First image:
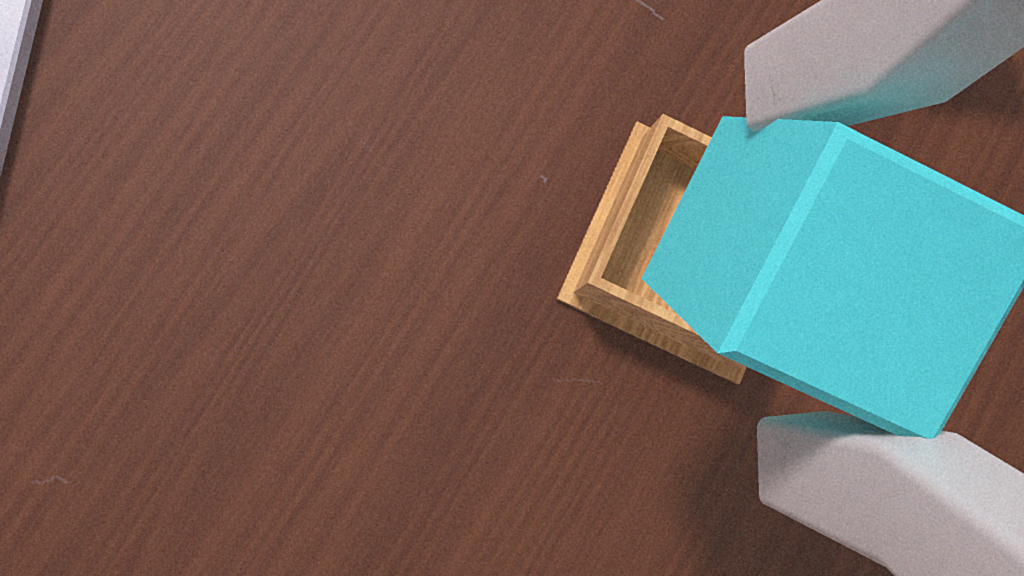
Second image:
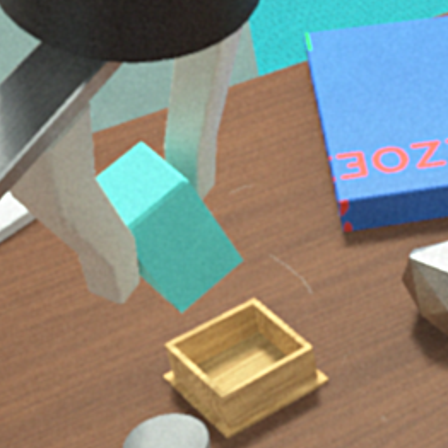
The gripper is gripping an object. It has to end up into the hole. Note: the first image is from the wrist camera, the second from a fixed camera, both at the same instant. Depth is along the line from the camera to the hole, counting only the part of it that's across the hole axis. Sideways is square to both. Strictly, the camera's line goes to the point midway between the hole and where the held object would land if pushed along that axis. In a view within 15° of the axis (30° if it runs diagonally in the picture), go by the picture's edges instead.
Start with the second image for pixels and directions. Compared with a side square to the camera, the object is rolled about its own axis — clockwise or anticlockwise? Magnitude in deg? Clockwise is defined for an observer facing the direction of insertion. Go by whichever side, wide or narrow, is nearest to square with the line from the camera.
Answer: anticlockwise, 9 degrees
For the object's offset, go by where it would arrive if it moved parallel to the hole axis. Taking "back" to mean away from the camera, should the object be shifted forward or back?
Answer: back
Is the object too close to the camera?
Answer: Yes.
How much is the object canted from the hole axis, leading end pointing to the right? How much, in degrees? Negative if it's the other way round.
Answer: 15
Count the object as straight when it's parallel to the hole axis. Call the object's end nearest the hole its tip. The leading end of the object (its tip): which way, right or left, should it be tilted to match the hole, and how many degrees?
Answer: Left, 15°
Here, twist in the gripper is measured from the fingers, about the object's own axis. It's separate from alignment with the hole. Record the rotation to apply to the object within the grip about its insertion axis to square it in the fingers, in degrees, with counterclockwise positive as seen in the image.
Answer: +27°
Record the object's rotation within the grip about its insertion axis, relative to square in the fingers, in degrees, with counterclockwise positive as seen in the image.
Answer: -27°
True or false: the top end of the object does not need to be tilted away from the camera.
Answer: False
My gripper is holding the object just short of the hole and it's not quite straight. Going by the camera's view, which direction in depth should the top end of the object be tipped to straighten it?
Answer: Away from the camera
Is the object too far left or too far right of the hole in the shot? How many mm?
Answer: Left, 7.6 mm
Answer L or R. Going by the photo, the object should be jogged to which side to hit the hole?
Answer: R
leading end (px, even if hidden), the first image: (756, 234)
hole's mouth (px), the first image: (711, 237)
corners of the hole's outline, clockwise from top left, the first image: (667, 126), (817, 199), (756, 351), (600, 277)
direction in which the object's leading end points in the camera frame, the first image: [-0.05, -0.19, 0.98]
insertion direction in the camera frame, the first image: [-0.12, 0.13, 0.98]
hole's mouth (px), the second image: (238, 345)
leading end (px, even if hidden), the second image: (191, 268)
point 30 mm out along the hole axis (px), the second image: (220, 266)
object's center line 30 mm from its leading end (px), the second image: (142, 203)
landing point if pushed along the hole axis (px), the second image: (212, 353)
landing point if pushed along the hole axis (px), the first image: (681, 272)
